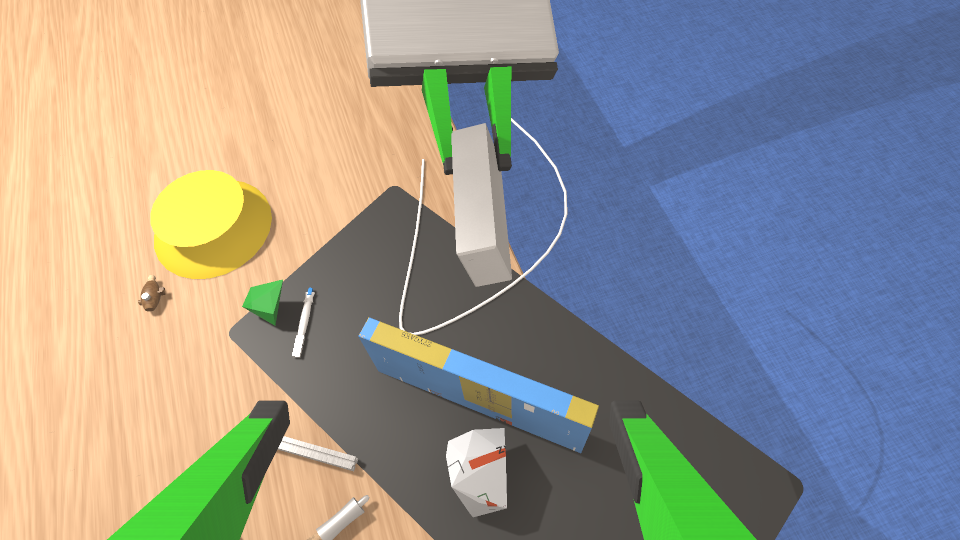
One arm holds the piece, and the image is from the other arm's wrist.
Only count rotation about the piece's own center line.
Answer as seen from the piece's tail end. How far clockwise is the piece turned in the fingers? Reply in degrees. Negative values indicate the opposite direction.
21.9
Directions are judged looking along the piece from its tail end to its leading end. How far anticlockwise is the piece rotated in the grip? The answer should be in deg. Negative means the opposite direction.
-21.9
